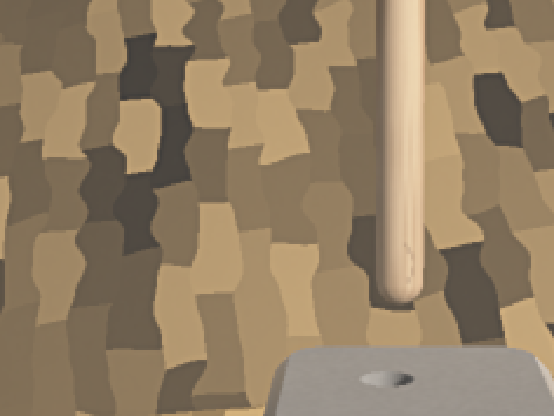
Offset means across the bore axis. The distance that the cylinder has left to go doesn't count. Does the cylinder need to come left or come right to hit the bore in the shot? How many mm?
Left, 1.1 mm
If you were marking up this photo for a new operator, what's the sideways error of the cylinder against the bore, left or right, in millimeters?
Right, 1.1 mm
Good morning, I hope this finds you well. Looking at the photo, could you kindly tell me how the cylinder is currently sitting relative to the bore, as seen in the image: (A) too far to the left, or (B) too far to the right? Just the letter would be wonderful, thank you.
B
